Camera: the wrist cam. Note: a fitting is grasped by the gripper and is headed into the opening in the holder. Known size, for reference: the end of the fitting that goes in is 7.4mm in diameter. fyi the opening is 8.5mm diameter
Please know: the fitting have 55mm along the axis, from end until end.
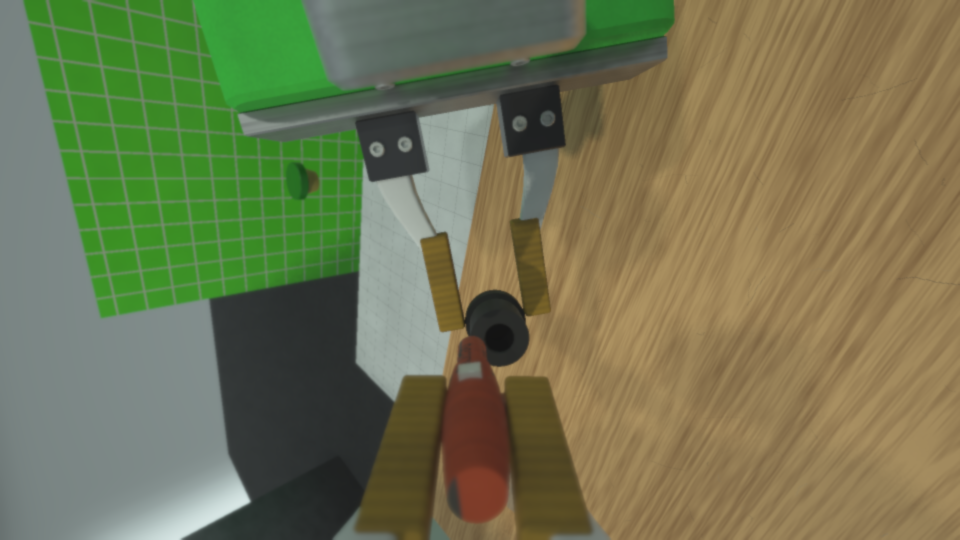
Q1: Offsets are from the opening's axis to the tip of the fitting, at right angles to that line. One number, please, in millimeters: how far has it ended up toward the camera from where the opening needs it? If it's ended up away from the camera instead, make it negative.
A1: +1 mm

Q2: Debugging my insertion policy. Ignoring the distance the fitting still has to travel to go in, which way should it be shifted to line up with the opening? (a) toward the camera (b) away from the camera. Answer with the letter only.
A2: b

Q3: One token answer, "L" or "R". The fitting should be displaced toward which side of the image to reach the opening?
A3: R

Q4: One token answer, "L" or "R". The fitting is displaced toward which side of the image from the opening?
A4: L
